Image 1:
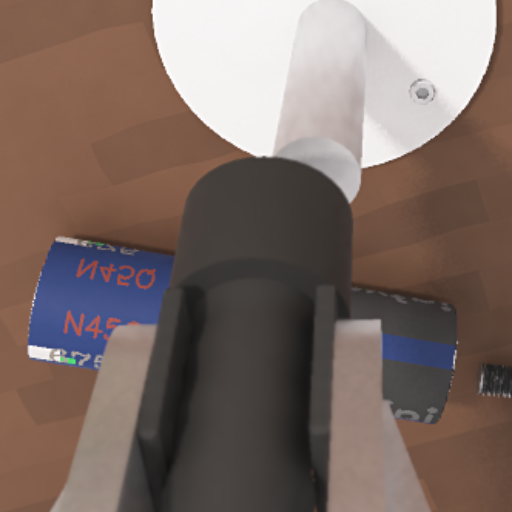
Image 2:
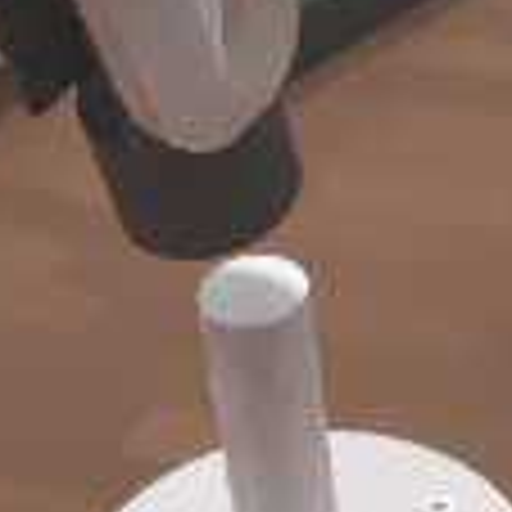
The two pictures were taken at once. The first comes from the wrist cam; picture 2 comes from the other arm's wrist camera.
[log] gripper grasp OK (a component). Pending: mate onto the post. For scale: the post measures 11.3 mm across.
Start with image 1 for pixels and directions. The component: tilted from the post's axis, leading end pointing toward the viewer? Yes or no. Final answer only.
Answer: yes

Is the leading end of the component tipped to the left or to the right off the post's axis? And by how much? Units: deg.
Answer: 2.5° left

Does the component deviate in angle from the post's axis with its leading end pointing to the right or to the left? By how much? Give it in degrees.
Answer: 2.5° left
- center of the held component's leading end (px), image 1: x=268, y=219
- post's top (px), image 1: x=315, y=177
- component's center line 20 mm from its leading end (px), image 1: x=254, y=355
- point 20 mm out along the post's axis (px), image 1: x=304, y=271
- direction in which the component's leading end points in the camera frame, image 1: [-0.03, -0.60, 0.80]
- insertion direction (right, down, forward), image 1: [-0.02, -0.44, 0.90]
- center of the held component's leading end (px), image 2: x=210, y=191
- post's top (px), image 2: x=252, y=290
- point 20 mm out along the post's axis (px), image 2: x=229, y=133
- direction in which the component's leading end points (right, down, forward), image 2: [0.20, 0.75, 0.63]
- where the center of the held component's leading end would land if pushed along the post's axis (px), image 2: x=223, y=271
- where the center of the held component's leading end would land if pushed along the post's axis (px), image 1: x=276, y=173

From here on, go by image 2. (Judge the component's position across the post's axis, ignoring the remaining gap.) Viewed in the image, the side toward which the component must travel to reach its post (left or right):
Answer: Right
